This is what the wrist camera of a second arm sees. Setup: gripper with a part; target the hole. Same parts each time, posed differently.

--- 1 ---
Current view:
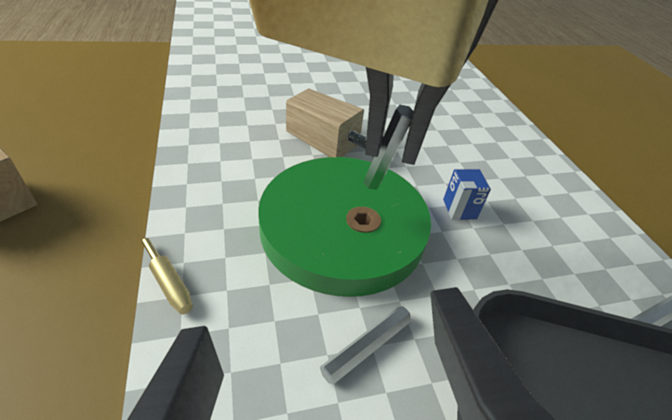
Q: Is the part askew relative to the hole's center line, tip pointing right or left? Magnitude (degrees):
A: 10 degrees left
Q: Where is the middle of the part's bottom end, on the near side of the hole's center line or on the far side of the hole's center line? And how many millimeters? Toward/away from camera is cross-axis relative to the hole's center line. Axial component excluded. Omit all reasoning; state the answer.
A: 4.1 mm to the far side
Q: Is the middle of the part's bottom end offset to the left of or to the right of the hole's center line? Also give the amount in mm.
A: 0.7 mm right
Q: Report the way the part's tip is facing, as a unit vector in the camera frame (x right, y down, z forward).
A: [-0.22, 0.57, 0.79]

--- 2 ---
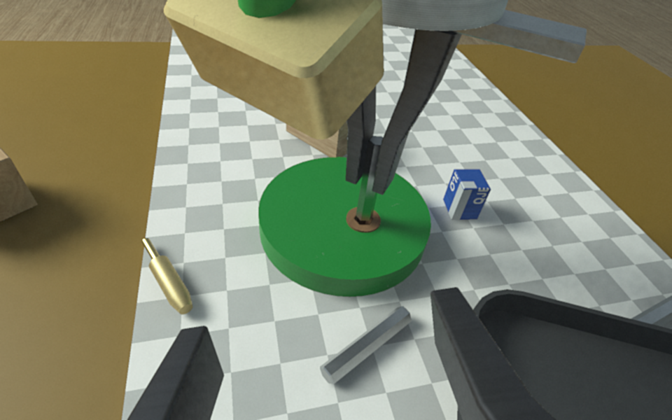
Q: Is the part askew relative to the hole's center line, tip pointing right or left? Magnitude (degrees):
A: 0 degrees
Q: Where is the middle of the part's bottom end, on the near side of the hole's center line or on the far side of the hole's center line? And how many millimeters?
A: 0.0 mm
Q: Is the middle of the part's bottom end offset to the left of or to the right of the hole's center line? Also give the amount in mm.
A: 0.0 mm
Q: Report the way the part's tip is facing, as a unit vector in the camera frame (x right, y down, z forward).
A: [-0.09, 0.72, 0.69]

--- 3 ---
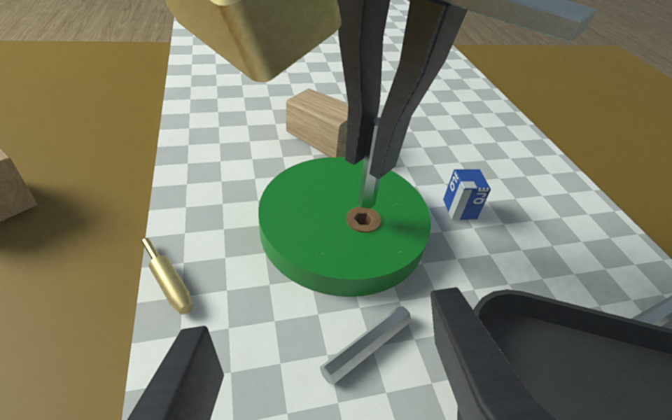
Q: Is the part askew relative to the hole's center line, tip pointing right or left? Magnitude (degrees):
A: 1 degree right
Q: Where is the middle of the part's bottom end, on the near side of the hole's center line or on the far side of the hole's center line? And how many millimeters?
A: 0.0 mm
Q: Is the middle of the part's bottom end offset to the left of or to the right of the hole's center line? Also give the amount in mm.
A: 0.0 mm
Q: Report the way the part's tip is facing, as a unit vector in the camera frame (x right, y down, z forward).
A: [-0.08, 0.74, 0.66]
